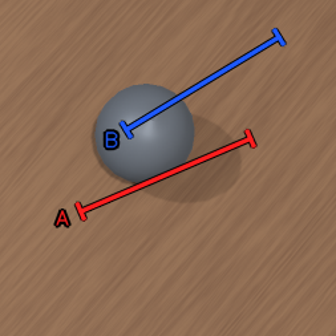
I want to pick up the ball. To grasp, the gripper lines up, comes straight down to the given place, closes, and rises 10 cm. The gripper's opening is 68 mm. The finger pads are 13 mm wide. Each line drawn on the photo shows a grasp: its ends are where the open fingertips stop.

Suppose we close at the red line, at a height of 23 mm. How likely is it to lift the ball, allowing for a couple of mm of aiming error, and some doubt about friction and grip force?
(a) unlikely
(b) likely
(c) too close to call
a
